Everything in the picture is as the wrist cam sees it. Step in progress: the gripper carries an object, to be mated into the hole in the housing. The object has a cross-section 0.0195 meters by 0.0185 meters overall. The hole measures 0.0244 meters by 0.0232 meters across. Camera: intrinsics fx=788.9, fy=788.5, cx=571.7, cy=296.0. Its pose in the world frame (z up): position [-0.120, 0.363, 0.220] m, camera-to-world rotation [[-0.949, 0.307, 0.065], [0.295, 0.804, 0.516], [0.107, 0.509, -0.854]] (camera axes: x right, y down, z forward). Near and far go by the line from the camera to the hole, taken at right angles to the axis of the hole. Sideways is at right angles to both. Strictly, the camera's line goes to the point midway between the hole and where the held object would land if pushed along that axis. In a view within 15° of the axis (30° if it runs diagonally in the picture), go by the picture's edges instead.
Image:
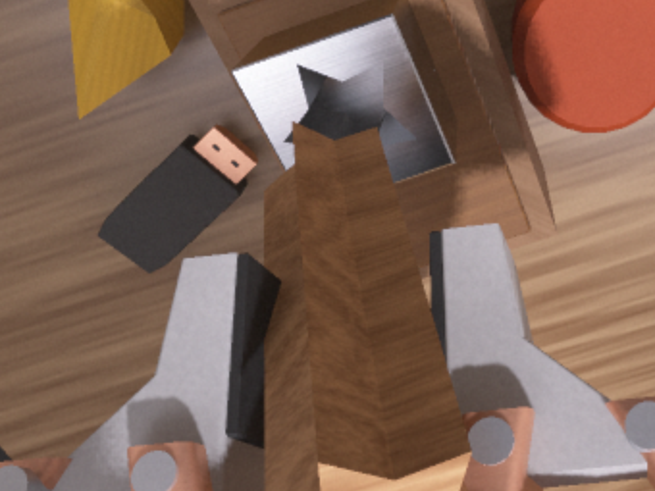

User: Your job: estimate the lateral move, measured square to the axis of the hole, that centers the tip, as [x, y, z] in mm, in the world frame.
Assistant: [1.9, 0.3, 0.0]

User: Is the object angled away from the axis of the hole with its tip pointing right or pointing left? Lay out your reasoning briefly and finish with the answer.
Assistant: Tip at x=332, y=175
50 mm back along its center line: x=366, y=387
If it were straight, that would be at x=254, y=368
The difference has a component of 111.1 px right
At about 10.33 px/mm, that's 111.1 / 10.33 = 10.8 mm
Its tail end leans asin(10.8 / 50) = 12° that way, so its tip points left
Final answer: left

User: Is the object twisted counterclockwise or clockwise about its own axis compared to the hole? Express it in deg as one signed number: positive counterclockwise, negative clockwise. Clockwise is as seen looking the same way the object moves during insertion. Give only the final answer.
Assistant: -11

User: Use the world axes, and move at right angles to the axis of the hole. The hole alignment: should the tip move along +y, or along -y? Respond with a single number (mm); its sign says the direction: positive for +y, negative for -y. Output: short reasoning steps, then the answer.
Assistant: Move right ≈ -1.1 mm, along [-0.70, 0.72, 0.00]
Move to the far side ≈ 1.6 mm, along [0.72, 0.70, 0.00]
y: -1.1 × 0.72 + 1.6 × 0.7 = 0.3 mm
Final answer: 0.3

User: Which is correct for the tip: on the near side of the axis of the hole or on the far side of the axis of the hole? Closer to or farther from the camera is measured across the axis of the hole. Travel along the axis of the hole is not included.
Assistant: near side

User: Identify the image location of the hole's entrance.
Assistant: x=347, y=119

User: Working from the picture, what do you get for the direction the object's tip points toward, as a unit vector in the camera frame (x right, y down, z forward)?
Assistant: [-0.31, -0.55, 0.77]

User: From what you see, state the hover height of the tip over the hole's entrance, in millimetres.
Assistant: 29.3 mm

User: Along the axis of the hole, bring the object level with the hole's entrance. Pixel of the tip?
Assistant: x=356, y=114
